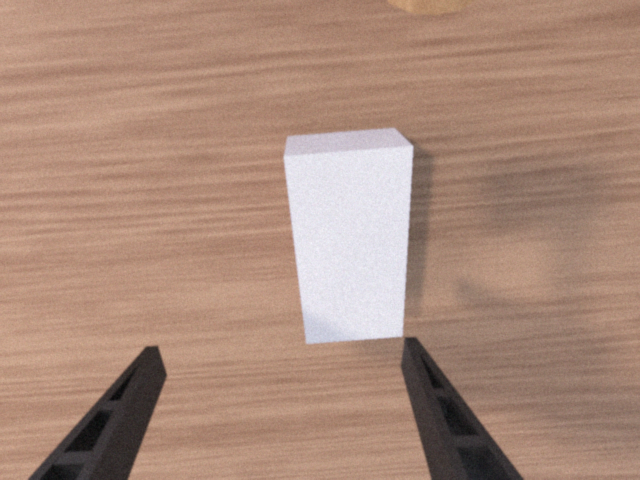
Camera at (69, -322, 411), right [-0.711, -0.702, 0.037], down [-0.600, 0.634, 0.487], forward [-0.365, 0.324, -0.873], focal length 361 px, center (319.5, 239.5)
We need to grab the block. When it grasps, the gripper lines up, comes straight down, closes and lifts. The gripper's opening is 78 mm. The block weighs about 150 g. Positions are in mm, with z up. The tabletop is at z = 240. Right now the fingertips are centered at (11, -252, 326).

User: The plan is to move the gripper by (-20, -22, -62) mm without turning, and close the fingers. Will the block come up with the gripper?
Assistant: Yes.

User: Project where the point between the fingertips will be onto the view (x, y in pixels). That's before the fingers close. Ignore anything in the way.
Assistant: (351, 252)

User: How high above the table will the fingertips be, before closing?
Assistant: 24 mm
